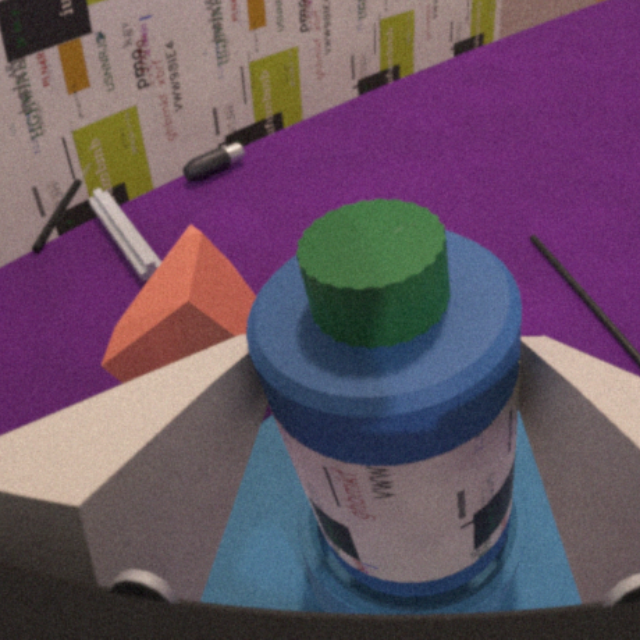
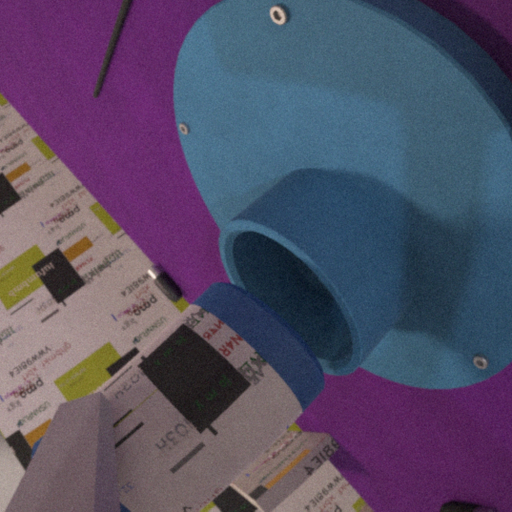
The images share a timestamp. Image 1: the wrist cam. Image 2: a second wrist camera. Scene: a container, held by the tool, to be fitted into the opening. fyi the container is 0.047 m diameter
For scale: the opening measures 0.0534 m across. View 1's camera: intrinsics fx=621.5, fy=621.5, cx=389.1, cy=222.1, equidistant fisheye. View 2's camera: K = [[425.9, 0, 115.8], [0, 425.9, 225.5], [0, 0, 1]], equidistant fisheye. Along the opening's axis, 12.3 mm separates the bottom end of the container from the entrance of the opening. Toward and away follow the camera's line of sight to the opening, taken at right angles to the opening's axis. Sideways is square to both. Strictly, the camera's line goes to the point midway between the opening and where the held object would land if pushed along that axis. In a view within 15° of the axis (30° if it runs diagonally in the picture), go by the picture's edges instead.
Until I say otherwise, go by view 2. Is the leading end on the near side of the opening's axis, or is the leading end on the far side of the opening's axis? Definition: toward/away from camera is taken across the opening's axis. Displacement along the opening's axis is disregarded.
Near side

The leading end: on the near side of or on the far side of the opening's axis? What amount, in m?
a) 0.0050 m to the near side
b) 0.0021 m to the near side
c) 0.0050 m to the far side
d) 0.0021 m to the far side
a

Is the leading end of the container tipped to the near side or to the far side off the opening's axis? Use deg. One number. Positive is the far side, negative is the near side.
-5

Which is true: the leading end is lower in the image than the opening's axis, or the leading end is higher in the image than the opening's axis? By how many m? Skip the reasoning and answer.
Lower, 0.0042 m

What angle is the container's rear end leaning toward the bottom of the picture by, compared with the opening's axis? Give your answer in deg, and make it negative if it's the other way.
4

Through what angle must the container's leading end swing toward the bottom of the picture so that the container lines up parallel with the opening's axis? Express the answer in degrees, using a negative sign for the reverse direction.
4
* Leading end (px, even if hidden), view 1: (417, 515)
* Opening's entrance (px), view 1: (413, 515)
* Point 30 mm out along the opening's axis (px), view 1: (417, 457)
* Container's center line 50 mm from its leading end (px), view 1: (396, 393)
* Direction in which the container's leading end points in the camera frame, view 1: [0.12, 0.82, 0.56]
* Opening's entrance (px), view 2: (284, 303)
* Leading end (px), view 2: (270, 334)
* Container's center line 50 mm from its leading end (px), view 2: (146, 451)
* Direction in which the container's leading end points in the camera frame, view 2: [0.74, -0.65, 0.16]
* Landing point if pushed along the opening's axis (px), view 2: (297, 308)
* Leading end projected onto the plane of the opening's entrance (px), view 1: (415, 536)

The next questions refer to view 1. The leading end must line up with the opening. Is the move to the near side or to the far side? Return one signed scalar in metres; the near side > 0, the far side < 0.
-0.0064

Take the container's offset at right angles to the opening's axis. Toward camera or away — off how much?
6.4 mm toward the camera.
